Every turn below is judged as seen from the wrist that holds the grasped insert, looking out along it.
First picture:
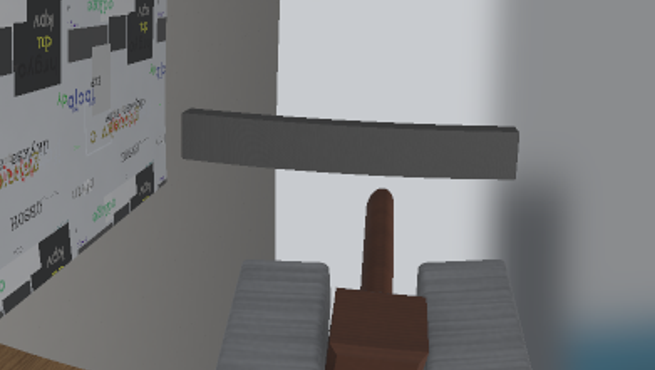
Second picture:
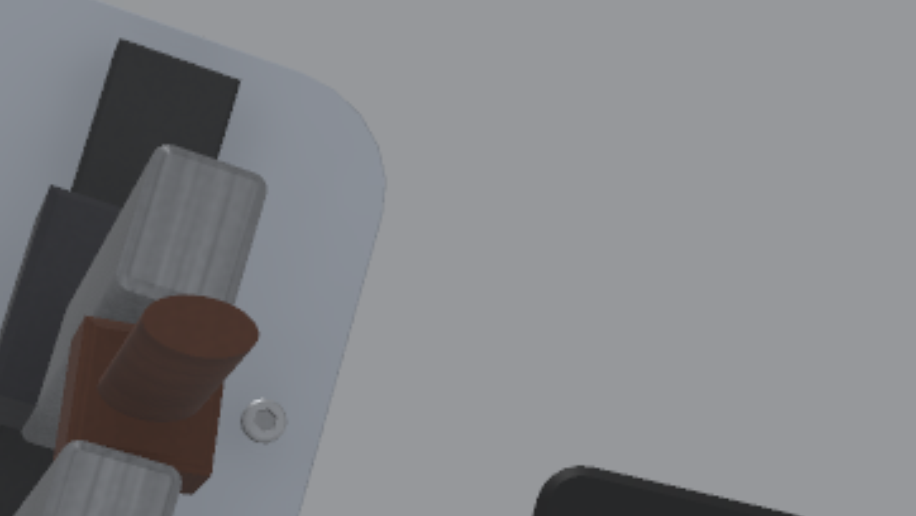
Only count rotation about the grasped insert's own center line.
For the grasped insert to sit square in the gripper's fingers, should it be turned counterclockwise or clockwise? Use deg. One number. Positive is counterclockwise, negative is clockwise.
8
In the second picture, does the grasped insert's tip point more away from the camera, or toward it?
Toward
